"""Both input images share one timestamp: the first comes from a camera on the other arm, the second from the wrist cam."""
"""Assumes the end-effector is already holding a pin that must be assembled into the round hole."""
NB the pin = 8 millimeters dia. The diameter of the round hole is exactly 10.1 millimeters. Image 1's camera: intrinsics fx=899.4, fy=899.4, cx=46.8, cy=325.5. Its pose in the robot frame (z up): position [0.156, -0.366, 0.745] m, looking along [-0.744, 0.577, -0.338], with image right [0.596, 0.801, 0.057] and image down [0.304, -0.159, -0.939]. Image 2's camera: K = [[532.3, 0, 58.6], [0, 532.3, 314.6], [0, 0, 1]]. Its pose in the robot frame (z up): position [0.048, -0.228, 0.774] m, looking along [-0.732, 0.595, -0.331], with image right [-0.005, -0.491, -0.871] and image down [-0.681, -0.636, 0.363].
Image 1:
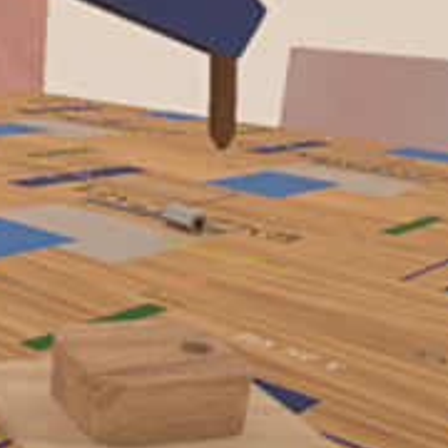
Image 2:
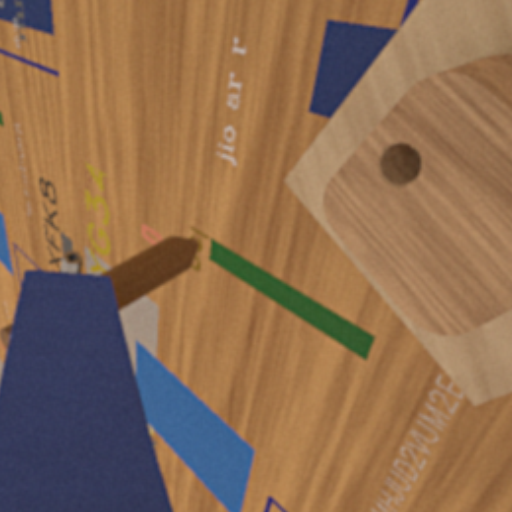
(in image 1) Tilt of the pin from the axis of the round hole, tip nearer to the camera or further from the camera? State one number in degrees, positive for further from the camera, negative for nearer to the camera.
3

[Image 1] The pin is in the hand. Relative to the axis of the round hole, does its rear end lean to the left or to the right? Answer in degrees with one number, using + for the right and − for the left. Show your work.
Tip at [222, 149]
20 mm back along its center line: [223, 78]
If it were straight, that would be at [230, 78]
The difference has a component of 7.6 px to the left
At about 3.6 px/mm, that's 7.6 / 3.6 = 2.1 mm
Its rear end leans asin(2.1 / 20) = 6° that way, so its tip points to the right
=> -6

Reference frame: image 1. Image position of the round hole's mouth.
[196, 347]

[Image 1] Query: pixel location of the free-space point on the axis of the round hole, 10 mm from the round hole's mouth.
[200, 317]

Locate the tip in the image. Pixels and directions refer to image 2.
[194, 243]

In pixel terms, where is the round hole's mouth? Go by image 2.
[398, 164]

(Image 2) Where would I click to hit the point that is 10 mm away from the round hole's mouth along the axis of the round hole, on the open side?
[370, 176]

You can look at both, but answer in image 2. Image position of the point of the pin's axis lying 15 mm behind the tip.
[140, 275]

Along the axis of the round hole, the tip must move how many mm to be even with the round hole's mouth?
60.6 mm

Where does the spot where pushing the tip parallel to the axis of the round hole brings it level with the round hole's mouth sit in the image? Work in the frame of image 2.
[388, 165]

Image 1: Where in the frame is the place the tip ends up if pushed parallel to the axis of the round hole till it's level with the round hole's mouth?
[198, 344]
